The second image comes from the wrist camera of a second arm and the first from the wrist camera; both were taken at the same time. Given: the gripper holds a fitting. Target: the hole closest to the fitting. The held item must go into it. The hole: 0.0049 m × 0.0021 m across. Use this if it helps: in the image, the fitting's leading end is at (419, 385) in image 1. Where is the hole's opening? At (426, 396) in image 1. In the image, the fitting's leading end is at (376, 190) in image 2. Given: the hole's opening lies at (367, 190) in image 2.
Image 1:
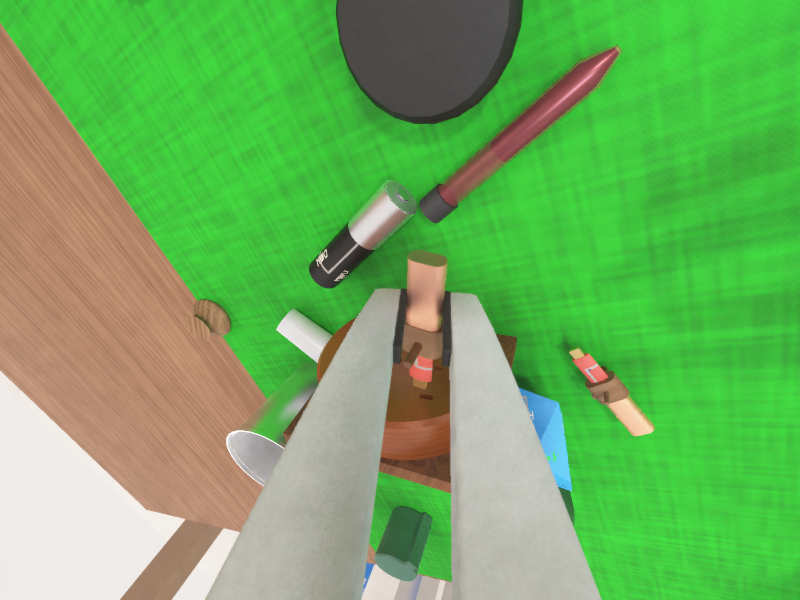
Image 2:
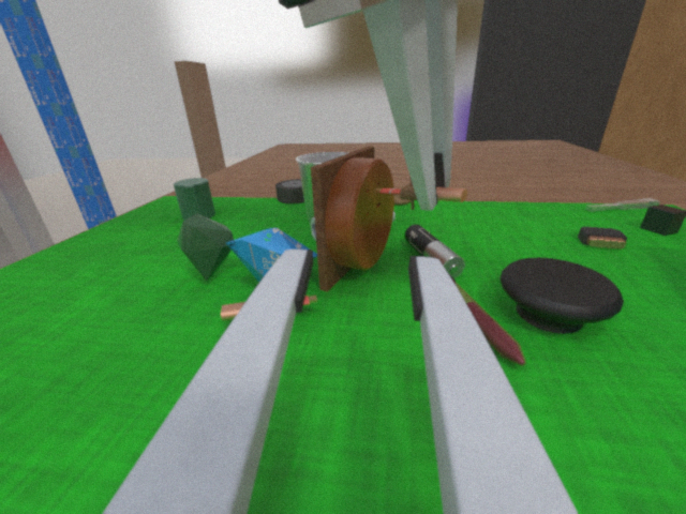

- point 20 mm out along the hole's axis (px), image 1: (422, 354)
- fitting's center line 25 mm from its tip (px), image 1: (422, 336)
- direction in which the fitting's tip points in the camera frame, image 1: [-0.01, 0.78, 0.63]
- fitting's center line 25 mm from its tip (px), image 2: (413, 192)
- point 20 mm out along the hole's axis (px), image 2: (397, 194)
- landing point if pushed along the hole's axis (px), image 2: (368, 189)
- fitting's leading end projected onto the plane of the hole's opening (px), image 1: (420, 396)
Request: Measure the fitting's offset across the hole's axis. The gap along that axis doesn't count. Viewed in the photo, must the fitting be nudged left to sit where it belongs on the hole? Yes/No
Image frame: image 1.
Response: No
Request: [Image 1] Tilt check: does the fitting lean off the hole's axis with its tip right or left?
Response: left
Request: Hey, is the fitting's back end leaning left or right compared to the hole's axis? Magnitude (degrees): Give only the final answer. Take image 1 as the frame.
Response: 5.7° right
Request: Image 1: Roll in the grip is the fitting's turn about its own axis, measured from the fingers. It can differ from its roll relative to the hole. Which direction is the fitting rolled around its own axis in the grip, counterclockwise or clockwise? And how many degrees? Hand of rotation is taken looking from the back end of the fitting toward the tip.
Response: 19.0° clockwise
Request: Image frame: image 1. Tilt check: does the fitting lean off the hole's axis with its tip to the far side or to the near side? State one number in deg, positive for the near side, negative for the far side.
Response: -7.5
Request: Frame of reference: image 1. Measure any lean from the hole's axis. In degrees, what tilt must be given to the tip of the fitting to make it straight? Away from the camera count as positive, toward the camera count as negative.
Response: -7.5°
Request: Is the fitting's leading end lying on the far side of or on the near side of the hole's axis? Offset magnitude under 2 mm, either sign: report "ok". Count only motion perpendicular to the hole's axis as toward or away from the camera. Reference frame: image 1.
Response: ok
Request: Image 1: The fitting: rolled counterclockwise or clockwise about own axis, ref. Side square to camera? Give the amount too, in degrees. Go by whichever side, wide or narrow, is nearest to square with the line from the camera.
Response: 19.0° clockwise
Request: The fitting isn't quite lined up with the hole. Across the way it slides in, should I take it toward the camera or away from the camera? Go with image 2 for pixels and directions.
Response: toward
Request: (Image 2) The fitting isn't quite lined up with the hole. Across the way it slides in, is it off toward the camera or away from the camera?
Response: away
